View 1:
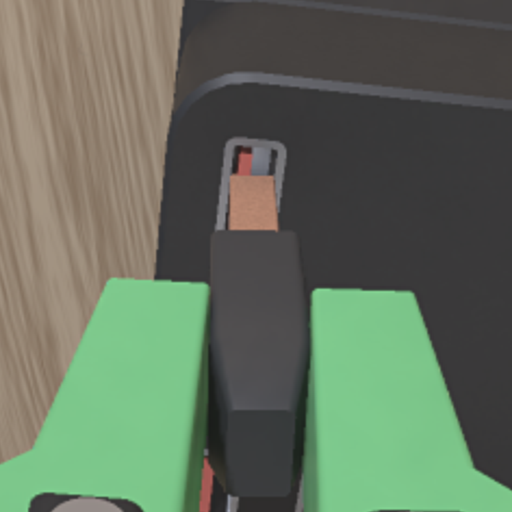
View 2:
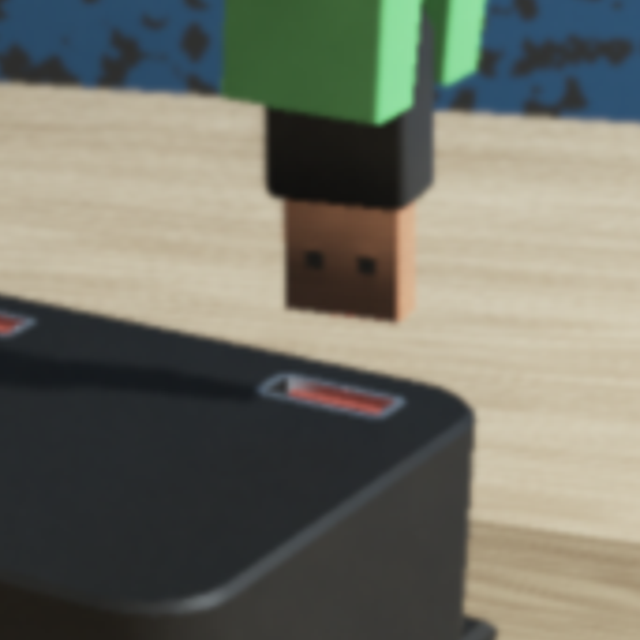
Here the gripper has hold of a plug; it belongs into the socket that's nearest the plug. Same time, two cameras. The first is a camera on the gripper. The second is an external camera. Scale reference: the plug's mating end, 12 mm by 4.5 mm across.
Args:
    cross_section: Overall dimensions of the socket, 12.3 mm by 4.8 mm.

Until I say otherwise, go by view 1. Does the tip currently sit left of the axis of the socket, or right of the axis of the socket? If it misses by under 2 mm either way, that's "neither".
neither
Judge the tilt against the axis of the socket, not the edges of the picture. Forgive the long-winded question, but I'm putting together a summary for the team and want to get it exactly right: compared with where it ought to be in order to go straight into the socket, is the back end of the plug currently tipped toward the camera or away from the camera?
Away
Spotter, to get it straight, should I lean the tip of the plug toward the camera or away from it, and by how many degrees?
Away from the camera, 3°
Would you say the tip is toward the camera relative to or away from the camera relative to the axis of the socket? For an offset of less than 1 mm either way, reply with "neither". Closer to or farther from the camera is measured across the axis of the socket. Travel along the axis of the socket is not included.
Toward
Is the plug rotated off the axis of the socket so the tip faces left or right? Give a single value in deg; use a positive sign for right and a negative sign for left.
-2
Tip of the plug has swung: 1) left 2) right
1
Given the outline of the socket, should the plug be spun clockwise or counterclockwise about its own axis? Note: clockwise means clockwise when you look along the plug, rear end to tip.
Clockwise
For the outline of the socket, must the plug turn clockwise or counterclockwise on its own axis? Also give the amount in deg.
Clockwise, 4°
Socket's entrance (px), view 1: (249, 197)
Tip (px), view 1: (250, 225)
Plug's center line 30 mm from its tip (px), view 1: (258, 420)
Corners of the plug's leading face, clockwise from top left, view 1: (229, 173), (274, 174), (269, 274), (226, 274)
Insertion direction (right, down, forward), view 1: [-0.03, -0.34, 0.94]
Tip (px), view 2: (349, 310)
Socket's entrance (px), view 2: (330, 396)
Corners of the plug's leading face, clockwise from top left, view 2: (283, 310), (301, 296), (416, 310), (399, 325)
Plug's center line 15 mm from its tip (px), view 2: (348, 164)
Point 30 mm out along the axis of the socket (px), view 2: (343, 105)
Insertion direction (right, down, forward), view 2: [0.04, 0.94, 0.35]
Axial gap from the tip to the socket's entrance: 9.4 mm
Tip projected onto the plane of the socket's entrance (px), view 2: (345, 399)
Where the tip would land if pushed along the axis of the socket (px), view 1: (251, 183)
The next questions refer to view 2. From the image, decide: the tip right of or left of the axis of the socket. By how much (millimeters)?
Right, 1.5 mm
